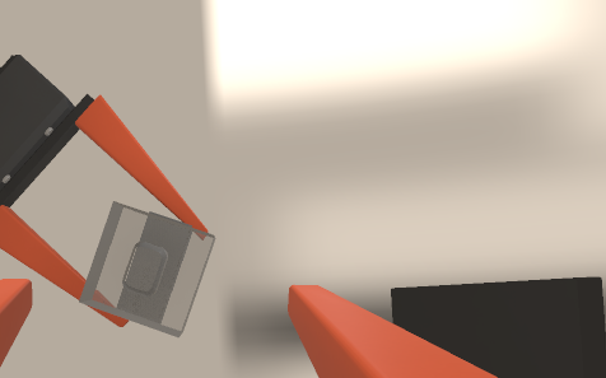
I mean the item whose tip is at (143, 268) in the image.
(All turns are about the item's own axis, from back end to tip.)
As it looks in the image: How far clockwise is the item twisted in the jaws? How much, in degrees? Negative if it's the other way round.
-23.3
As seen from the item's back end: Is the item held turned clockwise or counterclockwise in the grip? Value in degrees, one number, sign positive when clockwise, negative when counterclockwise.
+23.3
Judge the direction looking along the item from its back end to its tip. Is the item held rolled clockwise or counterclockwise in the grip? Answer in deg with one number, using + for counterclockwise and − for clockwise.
-23.3
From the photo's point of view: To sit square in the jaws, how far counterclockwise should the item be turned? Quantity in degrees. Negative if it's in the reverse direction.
-23.3
